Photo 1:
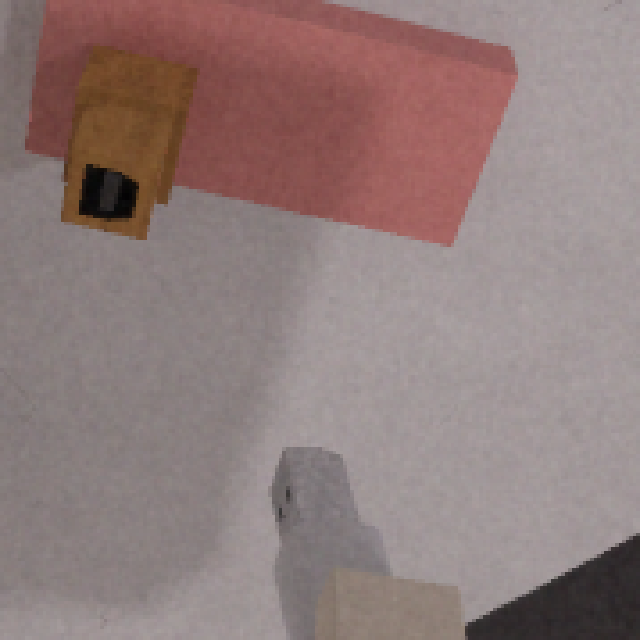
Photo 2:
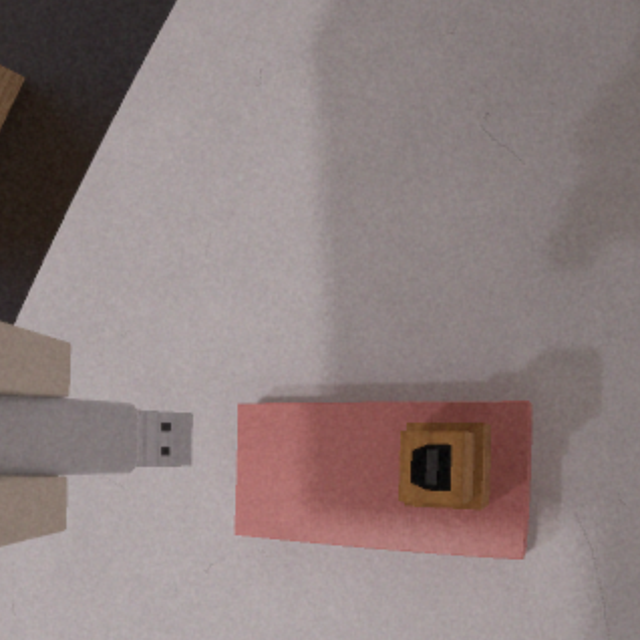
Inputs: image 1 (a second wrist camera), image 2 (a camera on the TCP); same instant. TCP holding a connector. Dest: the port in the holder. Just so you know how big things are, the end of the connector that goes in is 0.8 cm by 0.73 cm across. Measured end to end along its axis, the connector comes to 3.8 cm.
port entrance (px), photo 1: (108, 195)
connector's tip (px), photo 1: (306, 468)
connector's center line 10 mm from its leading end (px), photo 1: (322, 534)
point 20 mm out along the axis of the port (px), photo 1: (82, 283)
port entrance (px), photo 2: (430, 467)
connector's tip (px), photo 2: (177, 439)
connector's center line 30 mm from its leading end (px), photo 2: (5, 435)
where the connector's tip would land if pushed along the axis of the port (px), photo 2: (285, 441)
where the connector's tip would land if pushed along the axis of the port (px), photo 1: (314, 265)
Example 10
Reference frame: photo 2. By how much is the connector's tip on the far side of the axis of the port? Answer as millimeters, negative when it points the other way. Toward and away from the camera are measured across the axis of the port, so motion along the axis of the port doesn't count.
+30.6
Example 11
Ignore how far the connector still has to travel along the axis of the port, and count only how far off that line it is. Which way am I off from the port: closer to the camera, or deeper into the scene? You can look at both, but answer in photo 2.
Deeper into the scene.
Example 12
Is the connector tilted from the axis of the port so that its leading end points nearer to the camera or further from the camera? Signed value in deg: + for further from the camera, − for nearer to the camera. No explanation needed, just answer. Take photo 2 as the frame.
-12
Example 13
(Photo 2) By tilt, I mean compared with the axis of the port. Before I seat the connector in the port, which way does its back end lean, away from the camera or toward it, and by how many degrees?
Away from the camera, by 12 degrees.
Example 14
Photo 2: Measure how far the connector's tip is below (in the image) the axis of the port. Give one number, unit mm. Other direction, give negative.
-5.7
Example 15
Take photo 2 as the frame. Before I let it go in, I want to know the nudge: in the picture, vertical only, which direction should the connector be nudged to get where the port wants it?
Down
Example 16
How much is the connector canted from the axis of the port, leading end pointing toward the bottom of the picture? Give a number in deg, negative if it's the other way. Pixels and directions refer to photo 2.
+1
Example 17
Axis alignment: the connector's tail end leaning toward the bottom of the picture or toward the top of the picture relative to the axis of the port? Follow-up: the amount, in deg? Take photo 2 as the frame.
up, 1°
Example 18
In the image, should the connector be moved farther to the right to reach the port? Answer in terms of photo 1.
No
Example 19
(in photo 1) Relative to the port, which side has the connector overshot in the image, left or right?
Right
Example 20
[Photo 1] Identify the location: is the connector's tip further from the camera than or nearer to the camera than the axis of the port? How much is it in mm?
further, 6.2 mm
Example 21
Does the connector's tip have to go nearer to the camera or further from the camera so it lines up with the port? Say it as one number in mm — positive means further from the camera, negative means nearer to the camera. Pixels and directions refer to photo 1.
-6.2
